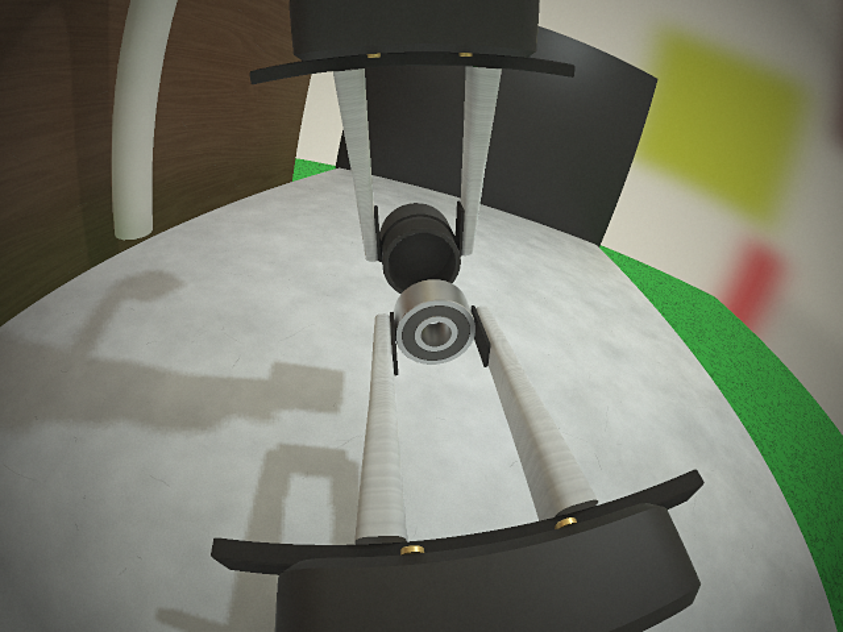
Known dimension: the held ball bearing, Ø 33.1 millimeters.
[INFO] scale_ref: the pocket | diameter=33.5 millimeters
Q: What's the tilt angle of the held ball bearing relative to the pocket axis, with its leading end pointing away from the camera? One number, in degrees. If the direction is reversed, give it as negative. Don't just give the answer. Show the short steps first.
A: Leading end at (431, 312)
10 mm back along its center line: (434, 325)
If it were straight, that would be at (434, 325)
The difference has a component of 0.0 px away from the camera
At about 1.91 px/mm, that's 0.0 / 1.91 = 0.0 mm
Its tail end leans asin(0.0 / 10) = 0° that way
So: 0
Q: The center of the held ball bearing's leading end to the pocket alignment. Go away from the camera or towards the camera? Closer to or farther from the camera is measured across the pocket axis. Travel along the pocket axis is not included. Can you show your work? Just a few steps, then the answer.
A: Leading end at (431, 312), pocket at (422, 265)
Gap along the axis ≈ 26.6 mm
Pushed straight in, it lands at (424, 283)
Its miss has a component of 17.9 px away from the camera
Scale that way ≈ 1.77 px/mm
Offset = 17.9 / 1.77 = 10.1 mm
So: towards
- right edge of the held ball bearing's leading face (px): (467, 304)
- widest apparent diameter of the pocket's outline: 68 px
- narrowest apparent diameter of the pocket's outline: 60 px
